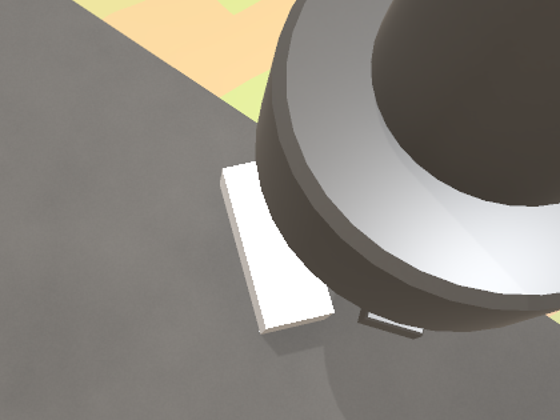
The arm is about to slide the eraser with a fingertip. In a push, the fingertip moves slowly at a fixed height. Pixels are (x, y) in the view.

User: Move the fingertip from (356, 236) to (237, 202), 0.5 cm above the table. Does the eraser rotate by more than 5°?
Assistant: Yes.
